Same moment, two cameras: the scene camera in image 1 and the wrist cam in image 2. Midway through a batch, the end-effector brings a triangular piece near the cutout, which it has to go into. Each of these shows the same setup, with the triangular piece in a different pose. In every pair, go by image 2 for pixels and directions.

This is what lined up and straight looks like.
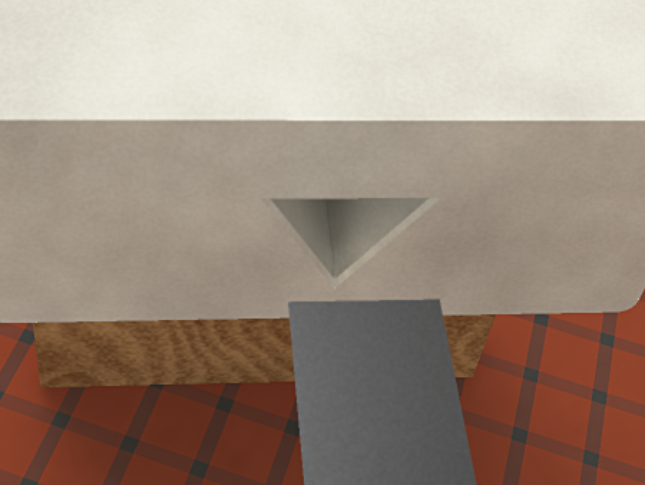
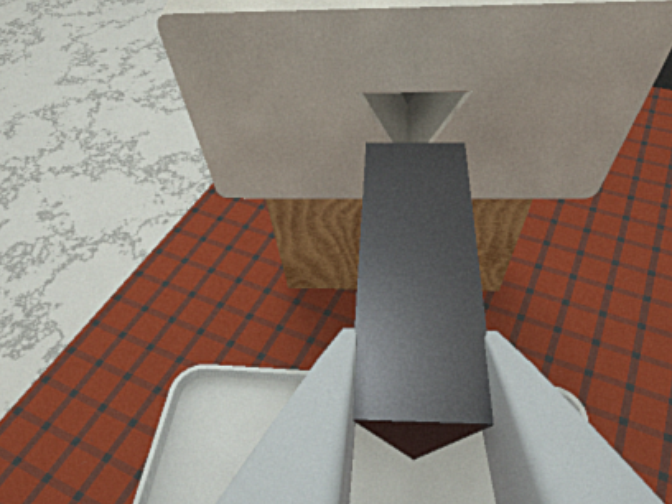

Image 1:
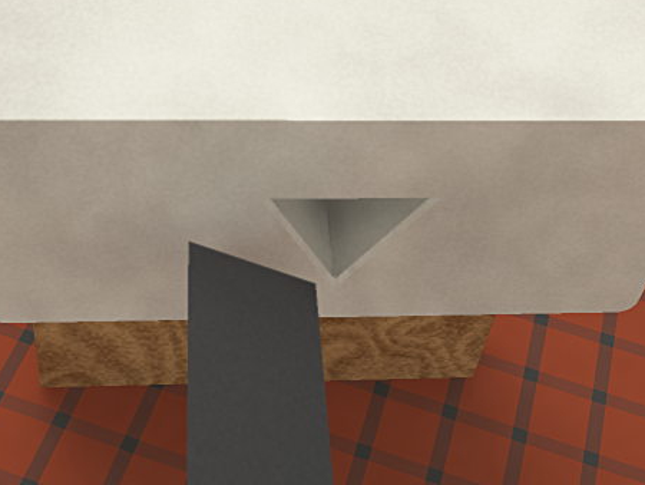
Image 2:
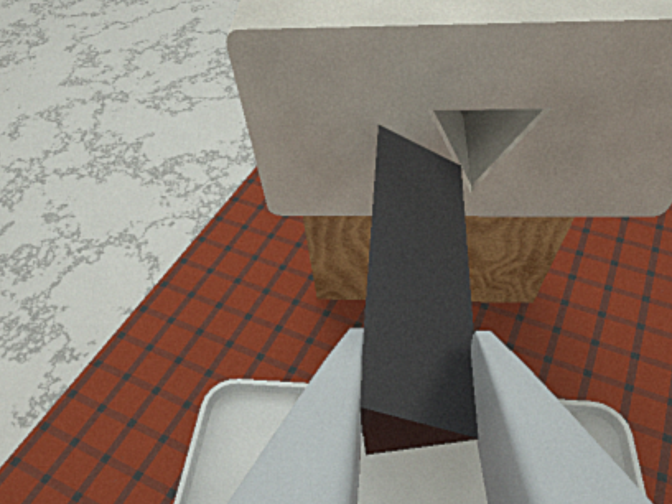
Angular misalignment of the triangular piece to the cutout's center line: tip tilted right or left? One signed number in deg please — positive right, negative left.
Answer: 1

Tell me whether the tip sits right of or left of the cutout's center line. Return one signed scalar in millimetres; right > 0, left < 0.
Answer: -21
